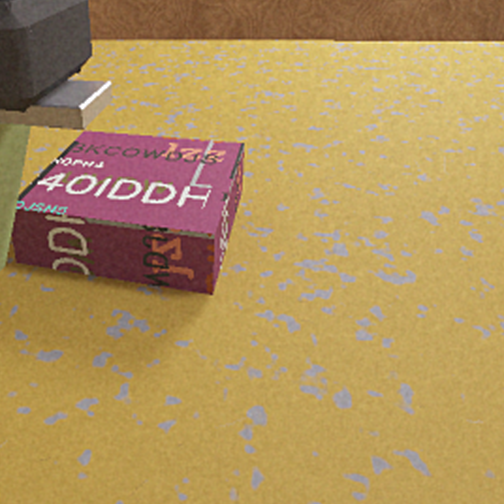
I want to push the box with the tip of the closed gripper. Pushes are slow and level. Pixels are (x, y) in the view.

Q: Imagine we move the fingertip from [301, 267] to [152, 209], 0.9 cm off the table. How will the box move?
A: It slides along with almost no turn.

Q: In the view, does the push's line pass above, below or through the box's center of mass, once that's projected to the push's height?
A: Through it

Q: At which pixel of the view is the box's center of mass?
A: [137, 199]

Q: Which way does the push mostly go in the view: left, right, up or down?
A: left
